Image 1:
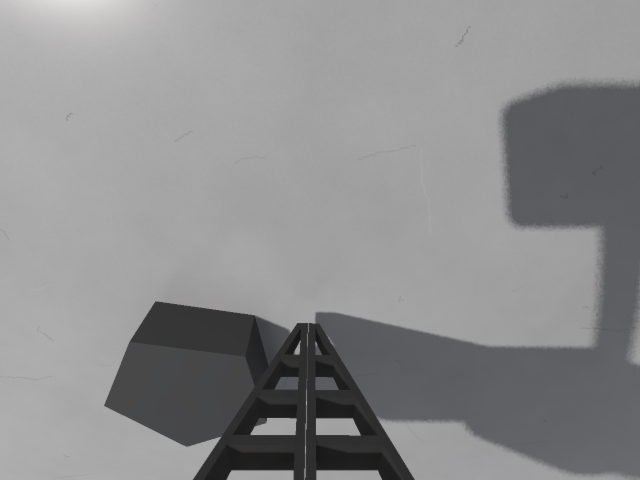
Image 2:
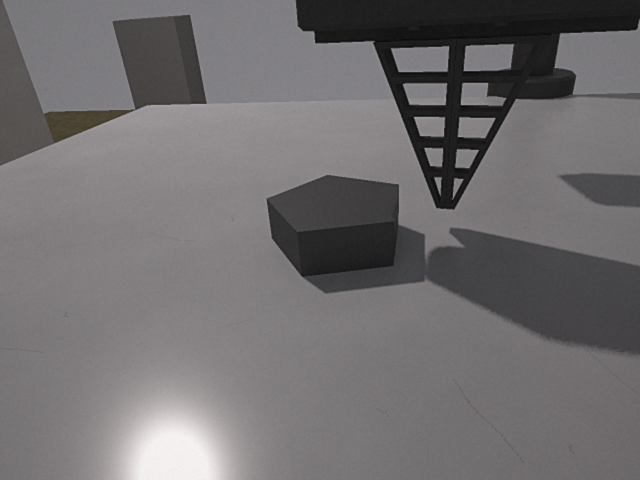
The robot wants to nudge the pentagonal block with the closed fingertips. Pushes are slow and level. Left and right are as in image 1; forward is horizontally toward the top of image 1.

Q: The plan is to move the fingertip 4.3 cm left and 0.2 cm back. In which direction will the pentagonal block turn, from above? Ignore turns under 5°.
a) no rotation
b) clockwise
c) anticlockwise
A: c

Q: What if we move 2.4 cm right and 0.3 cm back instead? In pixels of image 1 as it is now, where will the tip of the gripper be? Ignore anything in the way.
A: (364, 333)
